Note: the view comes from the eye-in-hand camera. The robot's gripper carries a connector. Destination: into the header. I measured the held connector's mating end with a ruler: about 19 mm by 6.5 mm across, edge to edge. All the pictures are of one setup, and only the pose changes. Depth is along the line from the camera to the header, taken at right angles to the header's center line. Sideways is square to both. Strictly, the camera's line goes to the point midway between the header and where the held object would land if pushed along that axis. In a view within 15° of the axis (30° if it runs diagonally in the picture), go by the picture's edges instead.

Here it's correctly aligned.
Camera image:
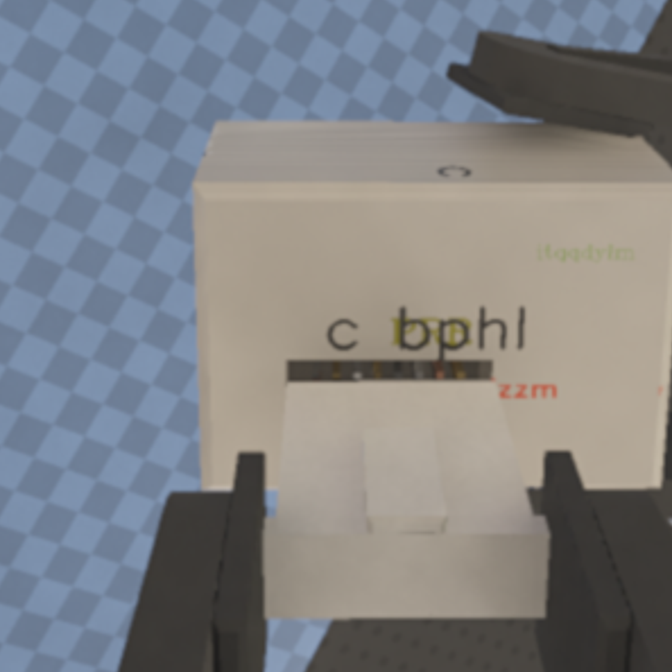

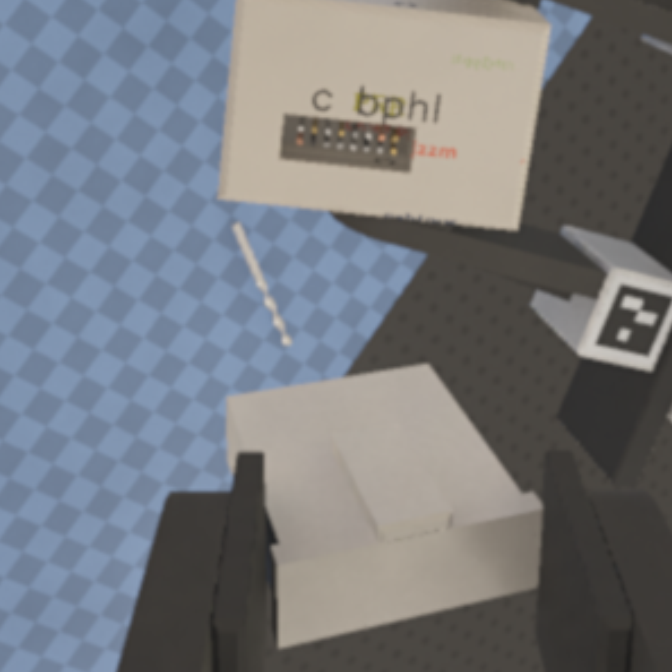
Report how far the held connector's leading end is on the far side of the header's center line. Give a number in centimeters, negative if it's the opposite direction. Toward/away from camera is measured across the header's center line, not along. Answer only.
+0.5
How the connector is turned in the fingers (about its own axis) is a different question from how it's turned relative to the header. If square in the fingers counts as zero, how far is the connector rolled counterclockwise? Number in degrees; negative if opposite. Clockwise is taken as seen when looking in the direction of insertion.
0
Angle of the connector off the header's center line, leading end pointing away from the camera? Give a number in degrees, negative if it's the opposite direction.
-2
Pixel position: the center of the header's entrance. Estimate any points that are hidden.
(347, 143)

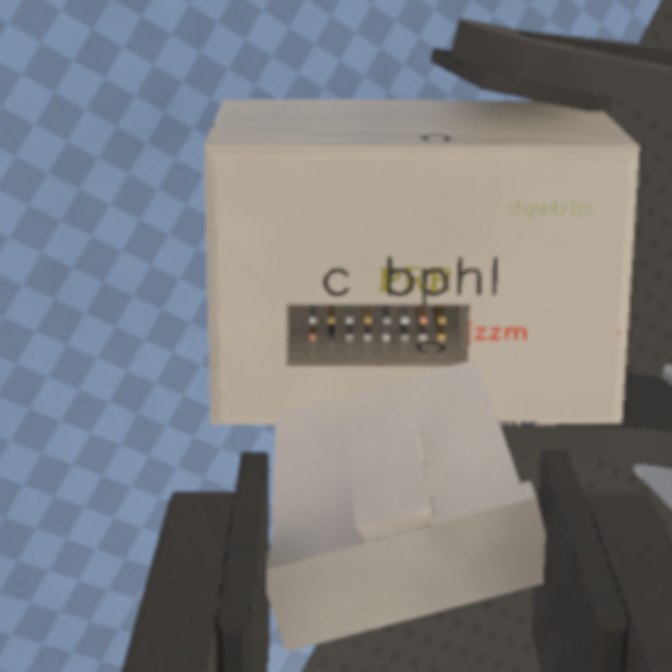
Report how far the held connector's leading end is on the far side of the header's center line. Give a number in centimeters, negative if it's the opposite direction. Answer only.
0.0
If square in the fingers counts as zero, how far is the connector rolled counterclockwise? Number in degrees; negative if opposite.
+15
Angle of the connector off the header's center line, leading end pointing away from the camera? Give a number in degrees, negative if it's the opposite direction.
0
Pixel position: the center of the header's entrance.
(377, 335)

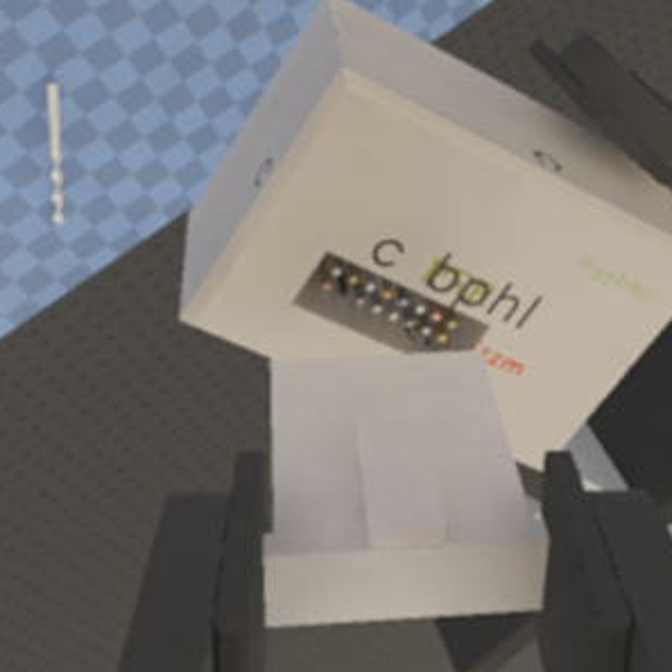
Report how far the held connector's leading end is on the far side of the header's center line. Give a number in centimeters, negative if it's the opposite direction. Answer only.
-0.1
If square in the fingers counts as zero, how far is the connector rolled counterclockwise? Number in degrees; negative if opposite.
0
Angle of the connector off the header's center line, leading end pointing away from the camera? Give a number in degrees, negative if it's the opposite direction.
+1
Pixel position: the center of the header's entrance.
(392, 315)

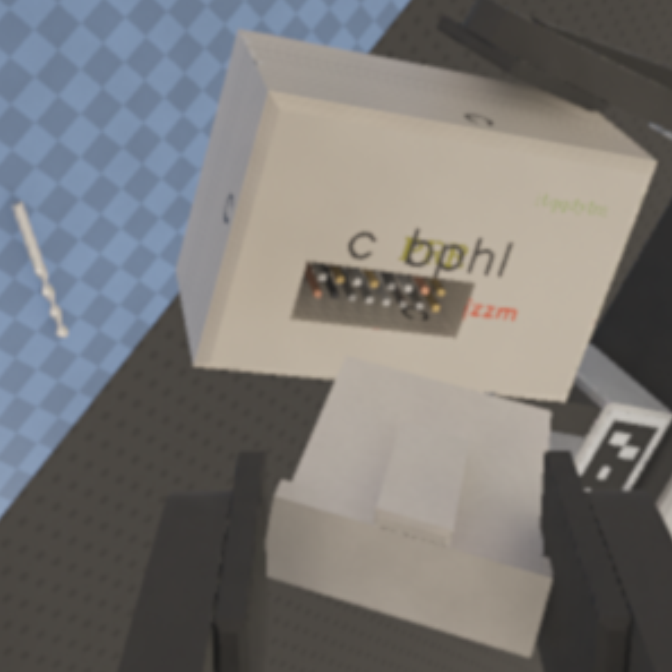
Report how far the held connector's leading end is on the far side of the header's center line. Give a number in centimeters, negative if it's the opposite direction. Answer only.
0.0
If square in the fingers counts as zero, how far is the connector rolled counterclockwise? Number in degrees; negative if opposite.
-10
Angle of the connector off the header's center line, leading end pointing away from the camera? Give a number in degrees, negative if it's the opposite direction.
+17
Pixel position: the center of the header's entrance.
(384, 300)

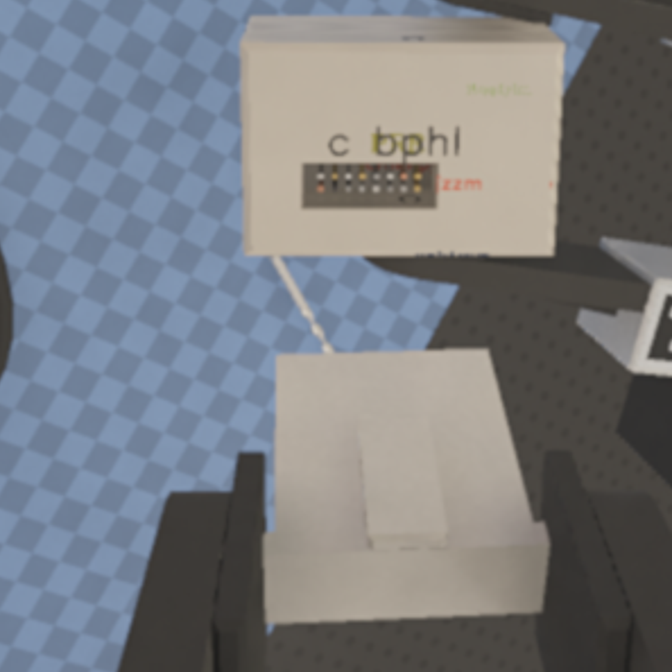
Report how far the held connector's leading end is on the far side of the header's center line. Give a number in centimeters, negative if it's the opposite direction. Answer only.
-0.2
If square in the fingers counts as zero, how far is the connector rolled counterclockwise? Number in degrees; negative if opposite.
0
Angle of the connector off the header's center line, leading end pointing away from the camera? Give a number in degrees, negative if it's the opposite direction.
-12
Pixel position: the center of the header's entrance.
(369, 186)

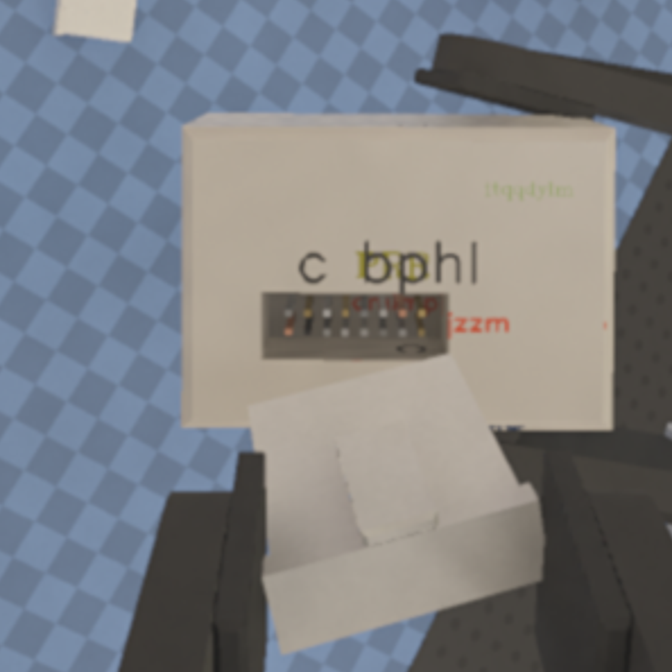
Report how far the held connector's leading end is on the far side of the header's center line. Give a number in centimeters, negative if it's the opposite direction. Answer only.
+0.4
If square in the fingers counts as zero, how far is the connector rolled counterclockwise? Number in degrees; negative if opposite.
+11
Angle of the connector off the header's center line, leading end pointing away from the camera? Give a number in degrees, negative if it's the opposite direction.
-14
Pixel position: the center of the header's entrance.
(355, 326)
